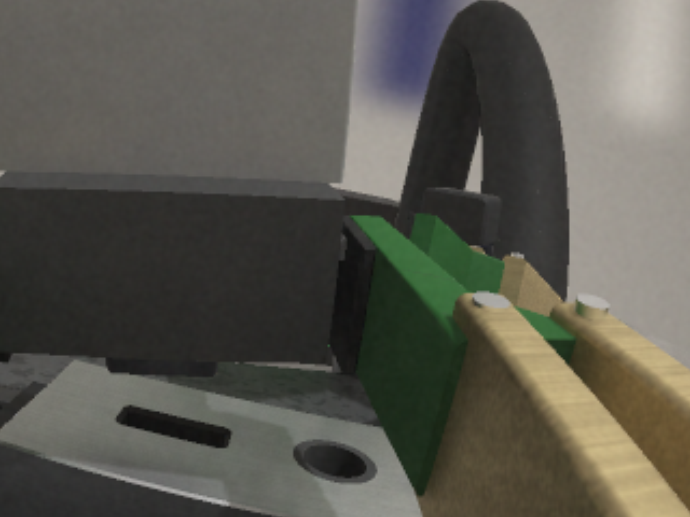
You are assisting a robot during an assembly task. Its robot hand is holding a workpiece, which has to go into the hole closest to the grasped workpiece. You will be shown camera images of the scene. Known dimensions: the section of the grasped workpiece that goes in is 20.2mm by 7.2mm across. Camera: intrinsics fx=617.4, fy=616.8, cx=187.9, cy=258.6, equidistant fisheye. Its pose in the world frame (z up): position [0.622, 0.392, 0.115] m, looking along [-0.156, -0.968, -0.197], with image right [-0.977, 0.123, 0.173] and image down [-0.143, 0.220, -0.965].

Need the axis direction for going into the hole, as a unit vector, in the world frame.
[0.00, 0.00, -1.00]
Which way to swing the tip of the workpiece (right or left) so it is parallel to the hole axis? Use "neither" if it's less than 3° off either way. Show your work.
Tip at (162, 366)
50 mm back along its center line: (170, 89)
If it were straight, that would be at (210, 93)
The difference has a component of 37.2 px left
At about 6.05 px/mm, that's 37.2 / 6.05 = 6.1 mm
Its top leans asin(6.1 / 50) = 7° that way, so its tip points right
Answer: left
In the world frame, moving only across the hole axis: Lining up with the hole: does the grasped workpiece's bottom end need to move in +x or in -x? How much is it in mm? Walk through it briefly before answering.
Move right ≈ 4.3 mm, along [-0.99, 0.17, 0.00]
Move away from the camera ≈ 2.1 mm, along [-0.17, -0.99, 0.00]
x: 4.3 × -0.99 + 2.1 × -0.17 = -4.6 mm
Answer: -x, 4.6 mm
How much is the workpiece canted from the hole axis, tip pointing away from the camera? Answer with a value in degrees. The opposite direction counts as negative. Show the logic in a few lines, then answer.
If it were straight, the workpiece would be seen about 68° from end-on
It's seen about 60° from end-on
Its top leans 68 - 60 = 8° towards the camera, so its tip points away from the camera
Answer: 8
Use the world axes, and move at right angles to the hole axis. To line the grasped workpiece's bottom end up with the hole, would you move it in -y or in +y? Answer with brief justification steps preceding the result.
Move right ≈ 4.3 mm, along [-0.99, 0.17, 0.00]
Move away from the camera ≈ 2.1 mm, along [-0.17, -0.99, 0.00]
y: 4.3 × 0.17 + 2.1 × -0.99 = -1.3 mm
Answer: -y
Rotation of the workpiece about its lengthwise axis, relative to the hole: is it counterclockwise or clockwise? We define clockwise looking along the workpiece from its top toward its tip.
counterclockwise
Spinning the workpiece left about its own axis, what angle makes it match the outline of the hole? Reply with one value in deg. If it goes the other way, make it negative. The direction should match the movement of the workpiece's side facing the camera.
11
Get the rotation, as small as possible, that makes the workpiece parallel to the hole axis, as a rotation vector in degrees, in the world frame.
[8, -9, 0]
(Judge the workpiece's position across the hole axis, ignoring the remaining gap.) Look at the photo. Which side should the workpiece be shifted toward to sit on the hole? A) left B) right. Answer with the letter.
B
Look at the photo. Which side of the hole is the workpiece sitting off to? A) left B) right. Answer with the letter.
A
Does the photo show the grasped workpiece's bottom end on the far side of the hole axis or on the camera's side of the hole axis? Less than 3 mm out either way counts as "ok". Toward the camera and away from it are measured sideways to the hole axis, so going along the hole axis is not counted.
ok
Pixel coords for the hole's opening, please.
(174, 426)
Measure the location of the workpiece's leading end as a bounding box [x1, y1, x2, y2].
[108, 354, 214, 377]
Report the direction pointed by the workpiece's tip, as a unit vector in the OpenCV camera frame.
[-0.04, 0.94, 0.35]
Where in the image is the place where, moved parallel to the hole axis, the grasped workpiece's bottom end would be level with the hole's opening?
(151, 427)
